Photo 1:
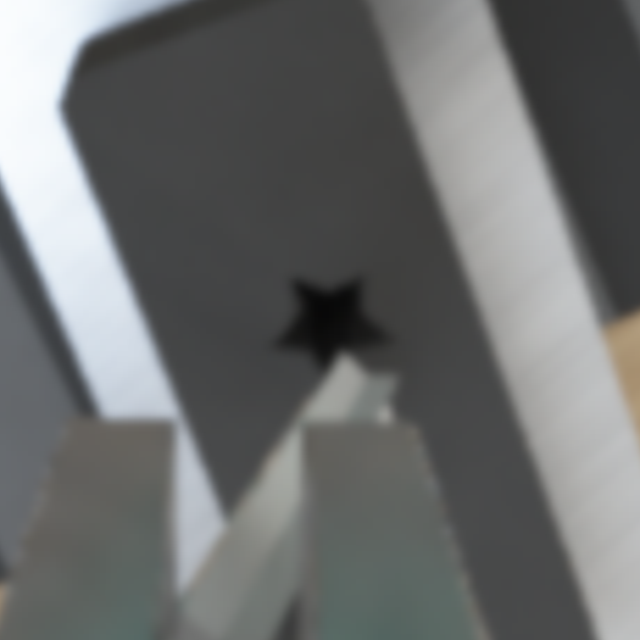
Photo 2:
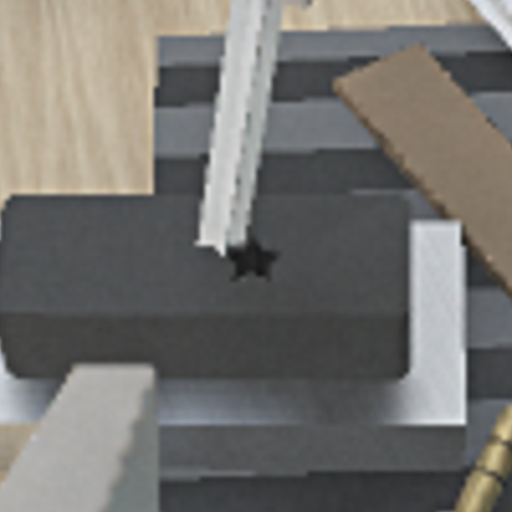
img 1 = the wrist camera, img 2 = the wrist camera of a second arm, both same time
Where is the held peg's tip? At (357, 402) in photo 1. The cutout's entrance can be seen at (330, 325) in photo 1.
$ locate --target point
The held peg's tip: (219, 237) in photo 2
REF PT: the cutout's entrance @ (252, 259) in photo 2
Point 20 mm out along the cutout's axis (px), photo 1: (337, 394)
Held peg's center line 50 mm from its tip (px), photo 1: (284, 538)
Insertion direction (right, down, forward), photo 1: [0.02, -0.34, 0.94]
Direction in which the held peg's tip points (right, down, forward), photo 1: [0.16, -0.22, 0.96]
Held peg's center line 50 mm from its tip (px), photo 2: (252, 20)
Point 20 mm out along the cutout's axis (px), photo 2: (246, 187)
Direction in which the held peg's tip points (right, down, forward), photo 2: [-0.16, 0.64, 0.75]
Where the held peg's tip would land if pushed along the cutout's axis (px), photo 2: (222, 260)
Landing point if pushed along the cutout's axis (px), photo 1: (355, 379)
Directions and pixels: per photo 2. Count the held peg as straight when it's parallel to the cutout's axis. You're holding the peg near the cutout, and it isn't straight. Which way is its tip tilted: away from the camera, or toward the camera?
toward
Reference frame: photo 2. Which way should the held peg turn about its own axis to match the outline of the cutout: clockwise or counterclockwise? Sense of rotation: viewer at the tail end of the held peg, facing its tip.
Counterclockwise
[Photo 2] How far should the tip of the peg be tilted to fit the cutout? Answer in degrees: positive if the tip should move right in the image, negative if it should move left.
+10.4°
